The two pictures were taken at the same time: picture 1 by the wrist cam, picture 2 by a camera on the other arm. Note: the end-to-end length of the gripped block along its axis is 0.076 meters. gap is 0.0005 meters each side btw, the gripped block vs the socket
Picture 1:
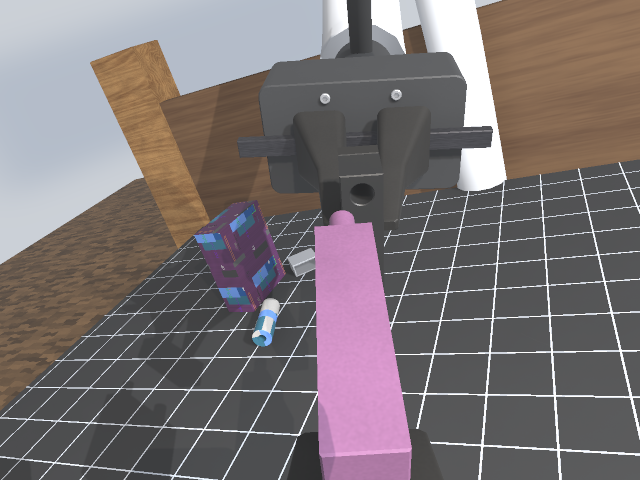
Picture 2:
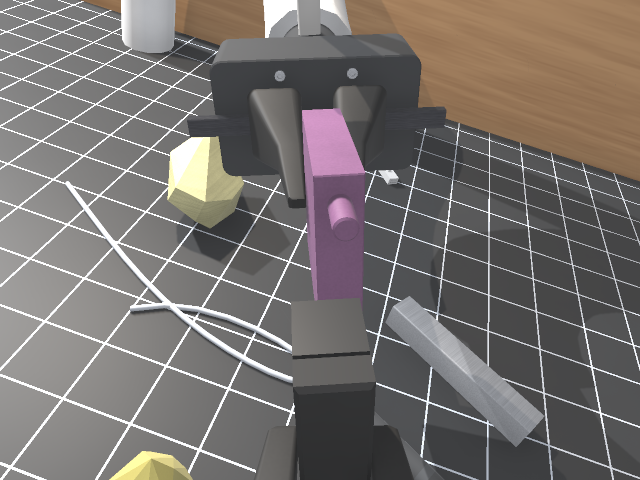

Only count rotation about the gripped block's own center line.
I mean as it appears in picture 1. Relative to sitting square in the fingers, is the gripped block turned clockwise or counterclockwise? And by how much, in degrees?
clockwise, 0.1 degrees
